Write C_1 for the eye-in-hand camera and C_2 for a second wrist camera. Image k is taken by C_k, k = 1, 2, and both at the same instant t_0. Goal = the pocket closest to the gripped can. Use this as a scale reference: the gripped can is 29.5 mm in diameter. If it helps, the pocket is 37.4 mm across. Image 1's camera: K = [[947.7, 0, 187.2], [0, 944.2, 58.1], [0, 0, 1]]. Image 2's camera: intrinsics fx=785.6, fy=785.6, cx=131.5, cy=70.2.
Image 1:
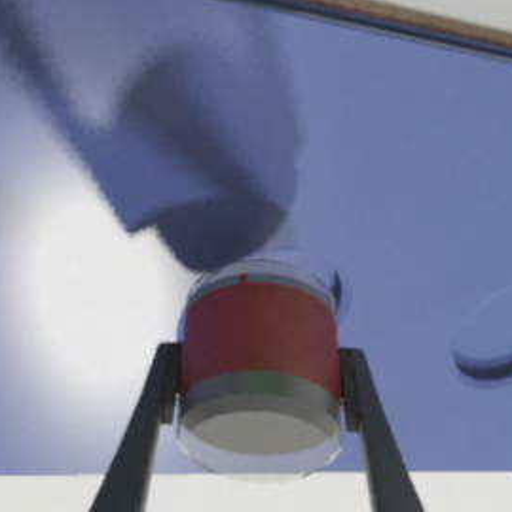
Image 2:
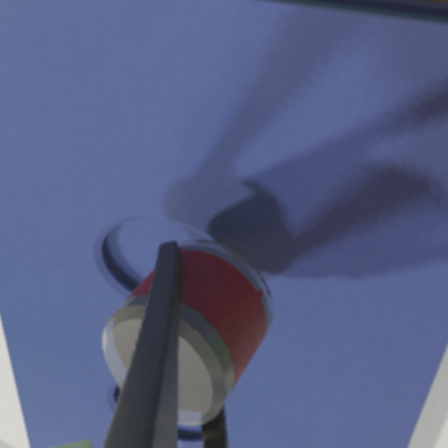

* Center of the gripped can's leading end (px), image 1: (260, 298)
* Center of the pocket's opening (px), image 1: (265, 316)
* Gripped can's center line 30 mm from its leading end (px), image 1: (258, 442)
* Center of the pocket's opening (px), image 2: (166, 269)
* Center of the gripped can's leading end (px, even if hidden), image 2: (218, 289)
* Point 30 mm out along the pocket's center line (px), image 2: (135, 369)
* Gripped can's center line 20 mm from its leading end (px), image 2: (181, 339)
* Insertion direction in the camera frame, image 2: [0.28, -0.61, 0.75]
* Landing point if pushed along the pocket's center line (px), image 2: (227, 251)
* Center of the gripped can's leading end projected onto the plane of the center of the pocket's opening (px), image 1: (242, 257)
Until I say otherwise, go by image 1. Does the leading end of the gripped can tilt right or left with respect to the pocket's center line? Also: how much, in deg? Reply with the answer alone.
Right, 21°
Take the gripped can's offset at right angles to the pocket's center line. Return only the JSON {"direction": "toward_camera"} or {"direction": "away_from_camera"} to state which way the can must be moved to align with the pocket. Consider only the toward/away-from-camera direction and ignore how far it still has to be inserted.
{"direction": "away_from_camera"}
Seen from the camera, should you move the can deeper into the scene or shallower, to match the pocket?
Deeper
